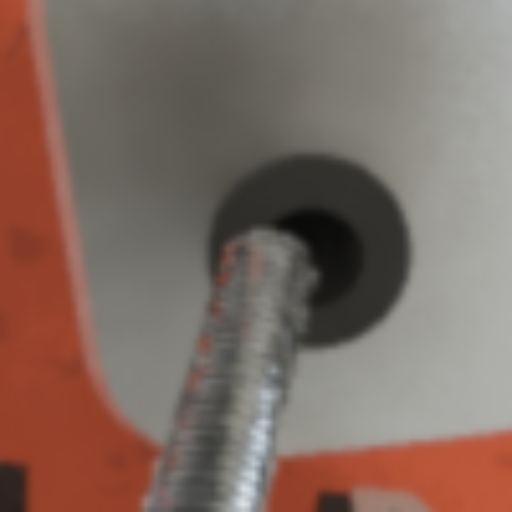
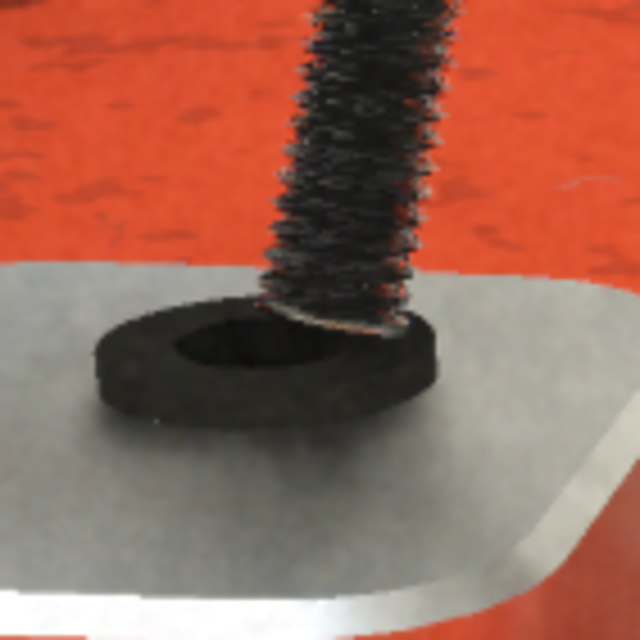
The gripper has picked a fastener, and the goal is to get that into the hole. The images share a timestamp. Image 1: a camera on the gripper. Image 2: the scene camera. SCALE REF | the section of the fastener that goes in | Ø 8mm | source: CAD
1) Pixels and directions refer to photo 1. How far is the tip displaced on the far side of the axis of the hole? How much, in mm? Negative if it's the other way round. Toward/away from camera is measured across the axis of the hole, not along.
0.0
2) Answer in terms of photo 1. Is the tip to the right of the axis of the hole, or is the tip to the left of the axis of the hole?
left
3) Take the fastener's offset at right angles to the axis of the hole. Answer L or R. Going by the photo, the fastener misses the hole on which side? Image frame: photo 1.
L
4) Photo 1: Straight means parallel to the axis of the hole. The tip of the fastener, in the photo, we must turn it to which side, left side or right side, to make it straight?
left
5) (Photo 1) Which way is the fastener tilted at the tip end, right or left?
Right
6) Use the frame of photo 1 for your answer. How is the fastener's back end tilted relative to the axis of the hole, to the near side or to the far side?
far side
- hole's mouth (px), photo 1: (310, 258)
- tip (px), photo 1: (269, 267)
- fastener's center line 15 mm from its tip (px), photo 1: (237, 388)
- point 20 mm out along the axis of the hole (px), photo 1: (321, 367)
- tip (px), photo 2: (328, 321)
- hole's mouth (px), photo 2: (265, 342)
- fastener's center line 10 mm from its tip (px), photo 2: (364, 126)
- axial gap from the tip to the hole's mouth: 1.2 mm
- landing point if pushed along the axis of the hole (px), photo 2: (330, 344)
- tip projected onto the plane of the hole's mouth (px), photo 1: (269, 262)
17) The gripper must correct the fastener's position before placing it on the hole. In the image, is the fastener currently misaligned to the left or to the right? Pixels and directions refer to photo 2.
To the right
